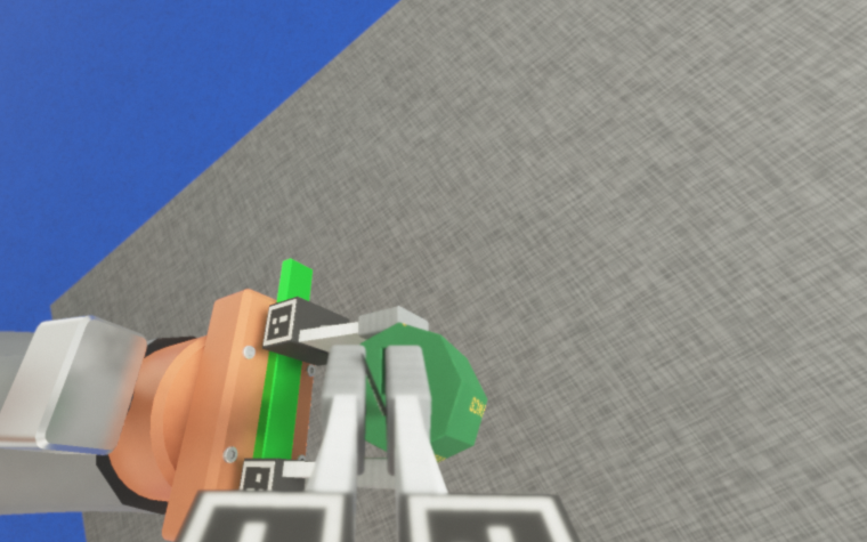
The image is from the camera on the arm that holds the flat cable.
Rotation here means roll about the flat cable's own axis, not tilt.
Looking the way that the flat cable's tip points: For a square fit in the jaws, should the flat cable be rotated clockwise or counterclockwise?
Clockwise
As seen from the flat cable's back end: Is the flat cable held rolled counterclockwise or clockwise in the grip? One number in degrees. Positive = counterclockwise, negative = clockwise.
23.5
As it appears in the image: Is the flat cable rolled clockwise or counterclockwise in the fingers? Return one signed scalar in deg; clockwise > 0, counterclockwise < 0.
-23.5
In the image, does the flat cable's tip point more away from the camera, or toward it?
Away
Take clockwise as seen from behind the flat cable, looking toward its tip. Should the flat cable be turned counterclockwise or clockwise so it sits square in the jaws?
Clockwise
